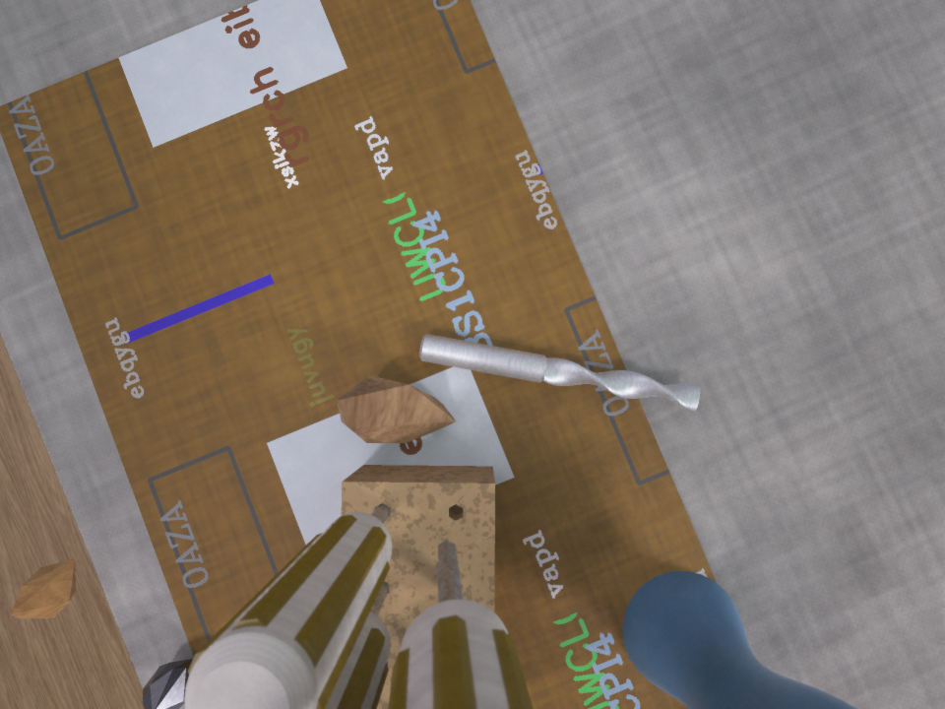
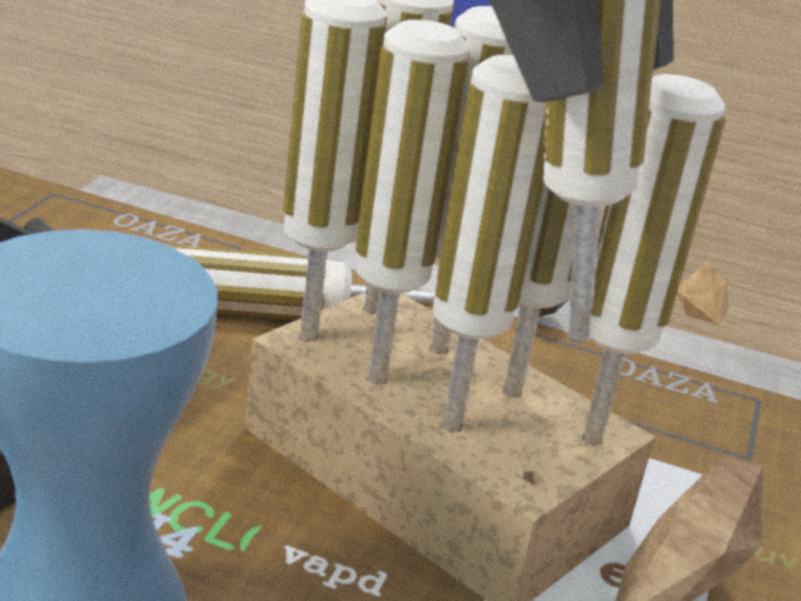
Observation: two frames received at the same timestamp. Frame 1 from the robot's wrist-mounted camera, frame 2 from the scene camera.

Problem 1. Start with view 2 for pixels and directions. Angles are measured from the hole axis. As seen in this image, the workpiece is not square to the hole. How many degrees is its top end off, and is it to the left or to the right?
8 degrees, to the left
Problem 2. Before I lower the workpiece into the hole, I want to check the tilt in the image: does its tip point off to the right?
Yes
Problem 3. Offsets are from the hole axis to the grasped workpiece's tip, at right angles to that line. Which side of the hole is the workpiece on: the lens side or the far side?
the lens side
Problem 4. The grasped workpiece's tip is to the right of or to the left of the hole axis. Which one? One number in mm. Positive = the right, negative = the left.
3.1
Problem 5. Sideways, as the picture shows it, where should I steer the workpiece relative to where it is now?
Further left
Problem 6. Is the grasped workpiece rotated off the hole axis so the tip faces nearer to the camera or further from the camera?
Further
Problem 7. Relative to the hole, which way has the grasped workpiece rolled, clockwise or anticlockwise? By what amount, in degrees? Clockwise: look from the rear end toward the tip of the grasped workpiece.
2 degrees anticlockwise
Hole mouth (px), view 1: (455, 512)
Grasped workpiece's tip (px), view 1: (446, 548)
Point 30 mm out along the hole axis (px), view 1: (450, 539)
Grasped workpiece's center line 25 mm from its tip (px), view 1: (450, 596)
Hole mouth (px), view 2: (533, 477)
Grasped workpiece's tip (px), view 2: (578, 338)
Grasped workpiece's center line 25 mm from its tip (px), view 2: (585, 253)
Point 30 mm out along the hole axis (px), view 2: (554, 388)
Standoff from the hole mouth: 47.6 mm
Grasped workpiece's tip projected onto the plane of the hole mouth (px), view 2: (543, 482)
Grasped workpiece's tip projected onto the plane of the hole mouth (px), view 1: (455, 504)
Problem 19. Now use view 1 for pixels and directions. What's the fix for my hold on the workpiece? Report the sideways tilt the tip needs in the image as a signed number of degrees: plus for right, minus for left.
7°
